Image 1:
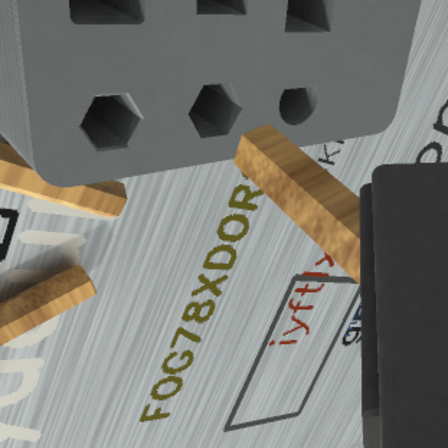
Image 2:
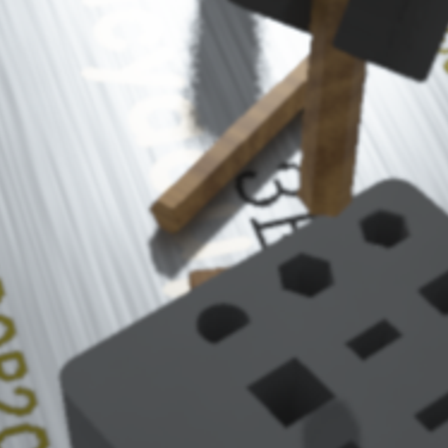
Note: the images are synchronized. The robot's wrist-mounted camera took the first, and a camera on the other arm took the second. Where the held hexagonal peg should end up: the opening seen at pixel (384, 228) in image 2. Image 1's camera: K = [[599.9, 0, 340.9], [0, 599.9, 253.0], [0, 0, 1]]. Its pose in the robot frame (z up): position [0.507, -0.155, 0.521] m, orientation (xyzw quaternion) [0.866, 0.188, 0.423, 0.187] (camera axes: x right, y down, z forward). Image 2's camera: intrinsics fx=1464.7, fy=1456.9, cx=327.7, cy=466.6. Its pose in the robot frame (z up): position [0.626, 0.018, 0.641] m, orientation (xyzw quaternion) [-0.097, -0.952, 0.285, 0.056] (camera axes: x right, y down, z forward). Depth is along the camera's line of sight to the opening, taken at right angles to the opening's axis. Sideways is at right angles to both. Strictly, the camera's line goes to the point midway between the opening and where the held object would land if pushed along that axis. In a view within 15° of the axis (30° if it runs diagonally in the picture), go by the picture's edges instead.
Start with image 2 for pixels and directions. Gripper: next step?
Swing the held hexagonal peg's rear end 6° closer to the camera, pivoting on its tip. Turn it 18° clockwise, as seen from its rear end. Move the held hexagonal peg 12 mm right and 12 mm farther from the camera. Then guide it straight in.
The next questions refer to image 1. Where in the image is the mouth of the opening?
(112, 122)
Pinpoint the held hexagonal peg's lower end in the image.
(258, 149)
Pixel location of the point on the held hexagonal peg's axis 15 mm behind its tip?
(308, 194)
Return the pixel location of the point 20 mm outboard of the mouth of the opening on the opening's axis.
(173, 171)
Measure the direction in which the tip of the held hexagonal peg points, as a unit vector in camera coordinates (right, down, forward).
[-0.59, -0.55, 0.59]
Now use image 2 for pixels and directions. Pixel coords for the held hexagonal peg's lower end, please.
(324, 201)
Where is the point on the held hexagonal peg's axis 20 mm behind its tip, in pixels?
(333, 111)
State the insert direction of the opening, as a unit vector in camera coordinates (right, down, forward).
[-0.05, 0.55, 0.83]
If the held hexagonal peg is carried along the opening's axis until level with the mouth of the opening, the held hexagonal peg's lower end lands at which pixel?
(319, 267)
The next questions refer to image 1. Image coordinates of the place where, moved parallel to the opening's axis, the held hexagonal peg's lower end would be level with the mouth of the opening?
(200, 112)
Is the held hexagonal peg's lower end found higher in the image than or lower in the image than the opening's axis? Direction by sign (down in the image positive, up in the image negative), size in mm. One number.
-10
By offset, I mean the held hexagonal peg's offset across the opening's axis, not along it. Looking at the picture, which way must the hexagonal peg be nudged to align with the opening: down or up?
Down
